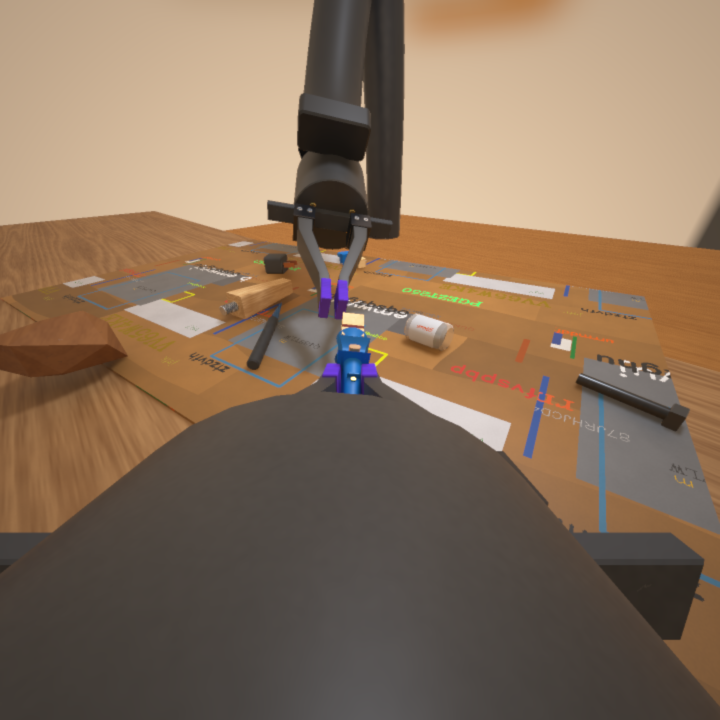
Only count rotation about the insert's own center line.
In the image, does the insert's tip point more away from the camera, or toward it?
away
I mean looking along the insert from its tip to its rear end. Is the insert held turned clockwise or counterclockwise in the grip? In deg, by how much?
7° counterclockwise
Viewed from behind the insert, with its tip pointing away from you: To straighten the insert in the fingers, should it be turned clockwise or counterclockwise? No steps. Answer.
counterclockwise
